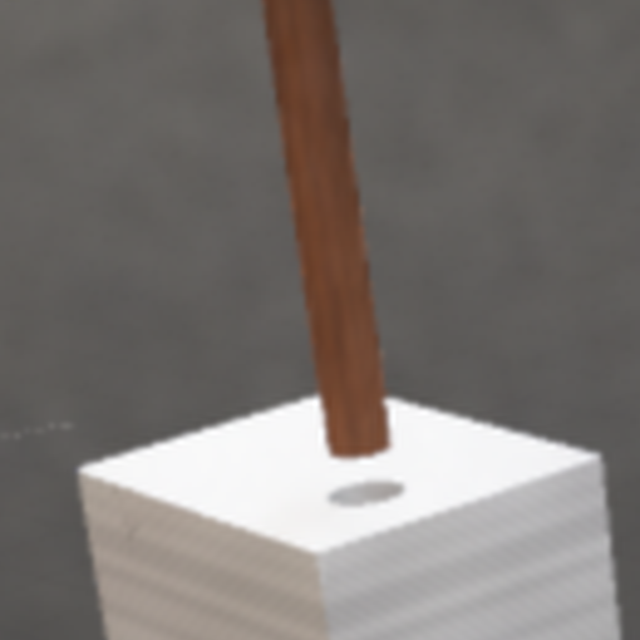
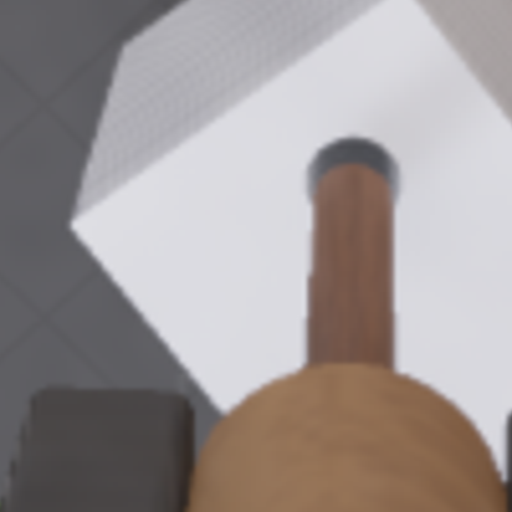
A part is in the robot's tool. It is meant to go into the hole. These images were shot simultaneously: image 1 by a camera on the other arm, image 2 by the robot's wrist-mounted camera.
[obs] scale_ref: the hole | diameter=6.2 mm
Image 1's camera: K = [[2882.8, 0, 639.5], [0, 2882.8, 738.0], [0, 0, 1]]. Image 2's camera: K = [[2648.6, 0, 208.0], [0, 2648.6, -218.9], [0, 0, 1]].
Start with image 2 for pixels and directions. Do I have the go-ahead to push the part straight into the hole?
Yes. It's lined up and straight, so slide it straight in.
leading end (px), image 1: (360, 449)
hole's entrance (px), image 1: (366, 493)
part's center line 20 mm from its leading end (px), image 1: (322, 184)
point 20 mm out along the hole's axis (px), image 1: (330, 231)
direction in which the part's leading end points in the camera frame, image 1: [0.10, 0.92, 0.39]
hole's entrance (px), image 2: (353, 182)
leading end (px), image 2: (352, 202)
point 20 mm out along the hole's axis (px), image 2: (350, 313)
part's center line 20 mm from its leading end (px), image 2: (350, 338)
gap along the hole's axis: 3.5 mm
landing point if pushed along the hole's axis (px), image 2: (353, 182)
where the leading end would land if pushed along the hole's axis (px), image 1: (366, 493)
